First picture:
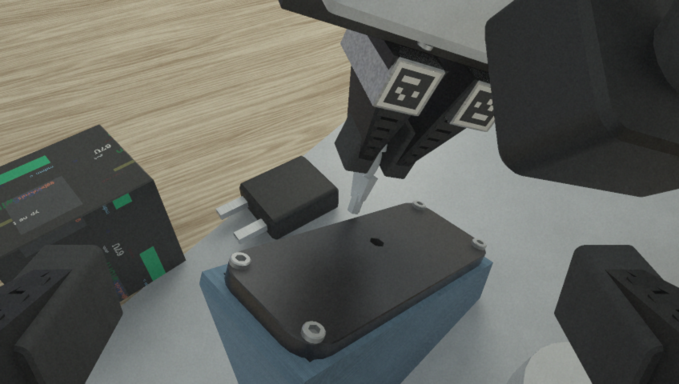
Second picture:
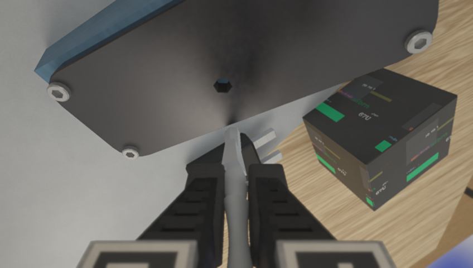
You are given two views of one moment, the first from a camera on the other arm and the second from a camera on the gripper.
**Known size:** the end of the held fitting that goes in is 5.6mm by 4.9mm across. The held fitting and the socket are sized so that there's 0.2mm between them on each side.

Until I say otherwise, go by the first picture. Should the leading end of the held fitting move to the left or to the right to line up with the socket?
Right

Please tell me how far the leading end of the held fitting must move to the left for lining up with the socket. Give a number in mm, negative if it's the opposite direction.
-13.3

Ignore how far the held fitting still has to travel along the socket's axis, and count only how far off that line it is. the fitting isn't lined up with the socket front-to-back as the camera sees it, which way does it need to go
forward, toward the camera

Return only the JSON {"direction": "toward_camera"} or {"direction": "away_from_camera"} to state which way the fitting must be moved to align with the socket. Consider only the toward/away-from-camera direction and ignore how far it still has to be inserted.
{"direction": "toward_camera"}

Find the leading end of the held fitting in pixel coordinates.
(353, 211)

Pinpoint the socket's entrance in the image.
(376, 242)

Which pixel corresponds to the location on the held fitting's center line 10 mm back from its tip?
(360, 190)

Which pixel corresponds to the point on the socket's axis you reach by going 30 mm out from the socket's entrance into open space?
(404, 174)

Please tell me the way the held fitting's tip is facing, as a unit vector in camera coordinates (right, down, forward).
[-0.27, 0.86, 0.43]

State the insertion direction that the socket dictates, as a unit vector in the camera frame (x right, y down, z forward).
[-0.30, 0.86, 0.42]

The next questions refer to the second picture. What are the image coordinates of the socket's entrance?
(222, 86)

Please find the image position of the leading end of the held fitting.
(232, 131)

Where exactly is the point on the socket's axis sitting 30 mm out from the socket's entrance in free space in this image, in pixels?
(221, 156)

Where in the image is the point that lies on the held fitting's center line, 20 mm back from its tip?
(234, 175)

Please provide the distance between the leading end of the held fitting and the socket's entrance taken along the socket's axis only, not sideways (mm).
1.7

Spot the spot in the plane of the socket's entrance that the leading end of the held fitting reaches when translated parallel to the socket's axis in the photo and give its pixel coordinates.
(232, 128)

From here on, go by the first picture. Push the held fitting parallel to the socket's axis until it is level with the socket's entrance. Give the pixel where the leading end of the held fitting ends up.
(352, 214)
